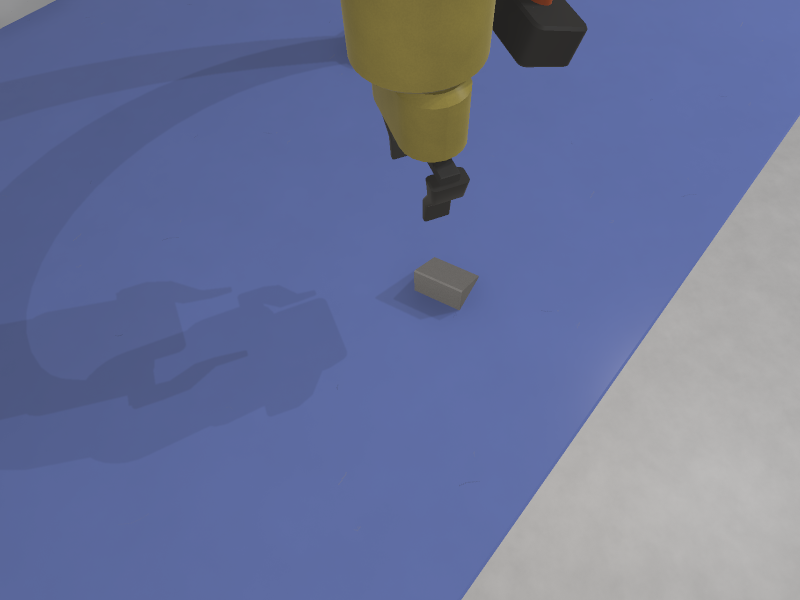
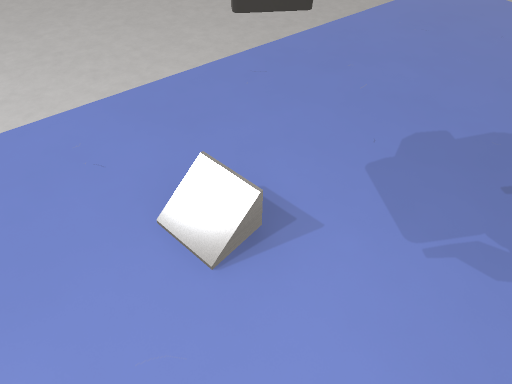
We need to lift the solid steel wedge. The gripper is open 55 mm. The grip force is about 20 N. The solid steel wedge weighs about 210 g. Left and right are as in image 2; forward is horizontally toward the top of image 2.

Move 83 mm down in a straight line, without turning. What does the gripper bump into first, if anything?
Nothing
